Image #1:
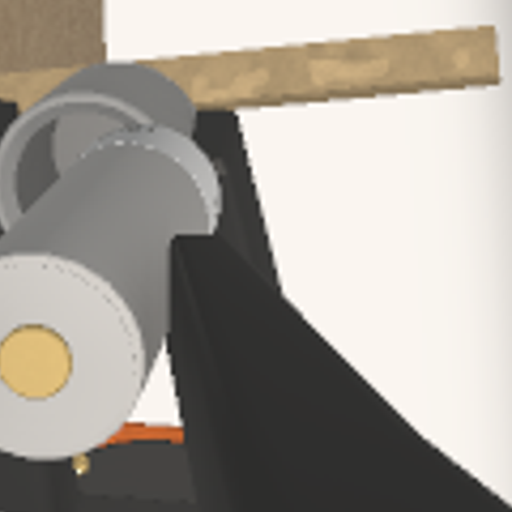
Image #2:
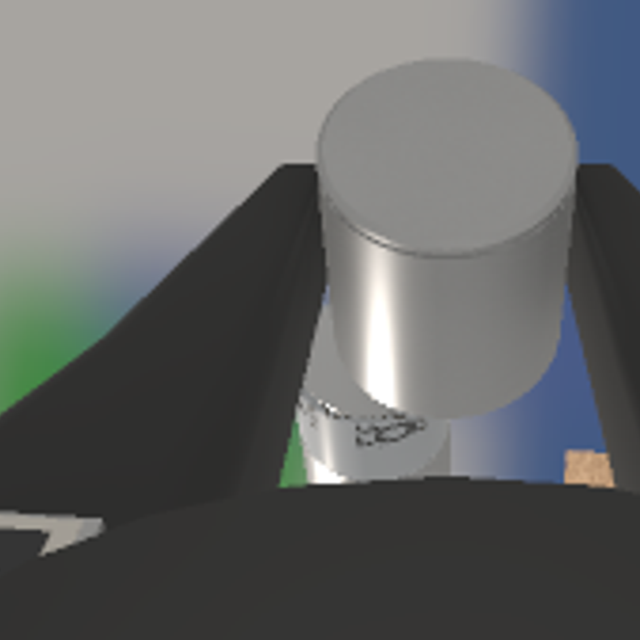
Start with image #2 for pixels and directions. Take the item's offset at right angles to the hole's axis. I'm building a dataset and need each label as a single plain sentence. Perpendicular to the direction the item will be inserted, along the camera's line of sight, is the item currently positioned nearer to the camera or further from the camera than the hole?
It is positioned further from the camera.
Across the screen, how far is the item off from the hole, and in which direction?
10.0 mm to the left
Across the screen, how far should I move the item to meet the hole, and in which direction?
10.0 mm to the right
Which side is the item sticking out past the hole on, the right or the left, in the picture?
left
